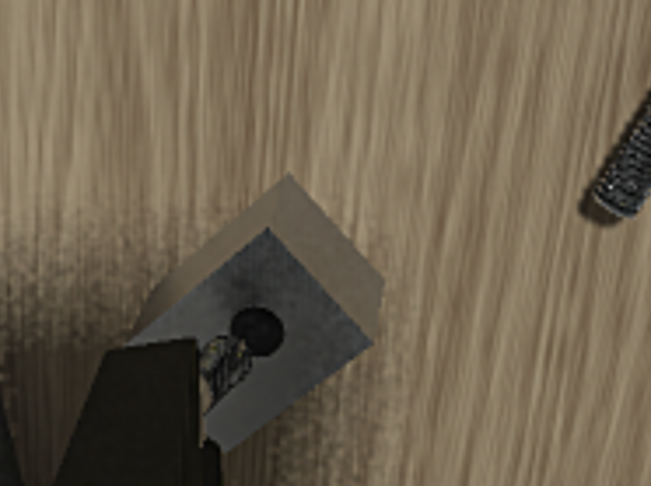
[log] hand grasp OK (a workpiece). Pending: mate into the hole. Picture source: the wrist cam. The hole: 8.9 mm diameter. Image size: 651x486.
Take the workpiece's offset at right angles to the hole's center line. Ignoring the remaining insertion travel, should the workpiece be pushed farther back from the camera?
No.
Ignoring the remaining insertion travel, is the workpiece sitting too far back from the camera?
Yes.
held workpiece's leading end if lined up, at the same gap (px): [248, 357]
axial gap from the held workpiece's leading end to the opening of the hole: 9 mm
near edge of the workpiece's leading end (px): [236, 337]
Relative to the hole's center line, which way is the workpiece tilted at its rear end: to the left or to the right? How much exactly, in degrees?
left, 13°
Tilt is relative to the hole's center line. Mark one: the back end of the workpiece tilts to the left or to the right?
left
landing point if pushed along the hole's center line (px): [237, 333]
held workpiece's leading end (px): [228, 358]
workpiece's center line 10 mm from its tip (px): [204, 378]
